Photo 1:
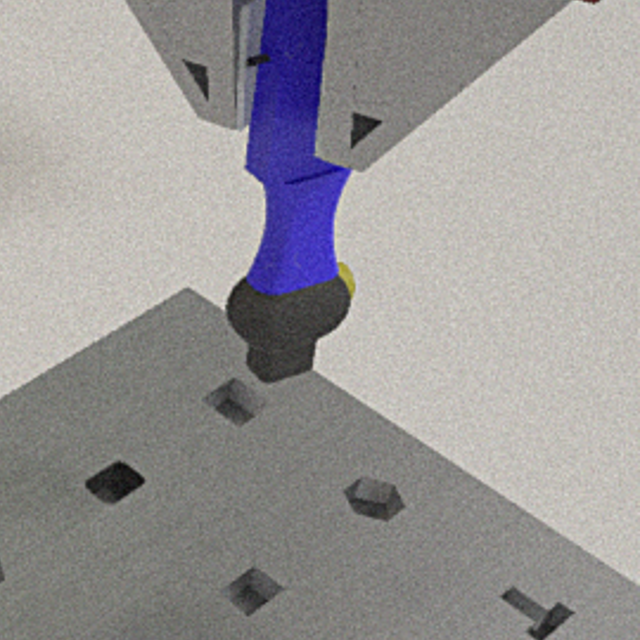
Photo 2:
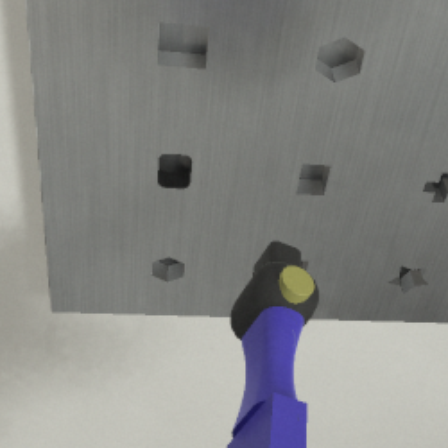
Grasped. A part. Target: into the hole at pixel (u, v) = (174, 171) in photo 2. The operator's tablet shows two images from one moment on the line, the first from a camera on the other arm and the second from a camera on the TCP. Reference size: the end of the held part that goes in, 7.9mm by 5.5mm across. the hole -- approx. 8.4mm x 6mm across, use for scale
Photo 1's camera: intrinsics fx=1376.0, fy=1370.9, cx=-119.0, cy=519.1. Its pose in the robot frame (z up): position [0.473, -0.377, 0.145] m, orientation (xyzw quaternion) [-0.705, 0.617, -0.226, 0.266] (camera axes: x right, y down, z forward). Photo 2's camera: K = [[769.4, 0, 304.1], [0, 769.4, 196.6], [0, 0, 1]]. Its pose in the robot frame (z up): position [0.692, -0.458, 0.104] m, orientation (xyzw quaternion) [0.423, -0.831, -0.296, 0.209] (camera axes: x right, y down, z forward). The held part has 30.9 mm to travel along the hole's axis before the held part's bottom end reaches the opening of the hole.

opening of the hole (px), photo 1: (114, 482)
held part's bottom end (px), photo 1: (278, 366)
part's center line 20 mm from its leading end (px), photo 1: (297, 238)
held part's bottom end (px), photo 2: (277, 259)
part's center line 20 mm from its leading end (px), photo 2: (270, 360)
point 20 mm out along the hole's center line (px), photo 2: (171, 245)
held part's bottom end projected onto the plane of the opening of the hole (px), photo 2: (265, 141)
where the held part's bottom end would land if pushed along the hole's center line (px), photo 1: (236, 517)
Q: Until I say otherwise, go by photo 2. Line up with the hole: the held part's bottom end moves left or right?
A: left
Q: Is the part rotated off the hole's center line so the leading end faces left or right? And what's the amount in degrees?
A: 7° right
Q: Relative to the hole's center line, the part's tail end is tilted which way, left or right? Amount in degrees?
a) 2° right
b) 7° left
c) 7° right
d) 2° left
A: b
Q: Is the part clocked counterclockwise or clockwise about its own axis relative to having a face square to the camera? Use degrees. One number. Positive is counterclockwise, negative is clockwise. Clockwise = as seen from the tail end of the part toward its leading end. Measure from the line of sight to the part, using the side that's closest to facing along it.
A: -24
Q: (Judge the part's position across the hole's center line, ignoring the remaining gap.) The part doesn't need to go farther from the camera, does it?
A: Yes, it does.
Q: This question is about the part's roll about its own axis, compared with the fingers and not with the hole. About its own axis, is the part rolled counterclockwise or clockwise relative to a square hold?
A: clockwise
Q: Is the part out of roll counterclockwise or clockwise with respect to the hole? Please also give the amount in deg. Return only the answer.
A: 19° clockwise
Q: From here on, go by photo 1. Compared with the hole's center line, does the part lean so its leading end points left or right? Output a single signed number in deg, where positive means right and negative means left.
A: 6
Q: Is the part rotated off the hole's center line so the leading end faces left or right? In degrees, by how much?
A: 6° right
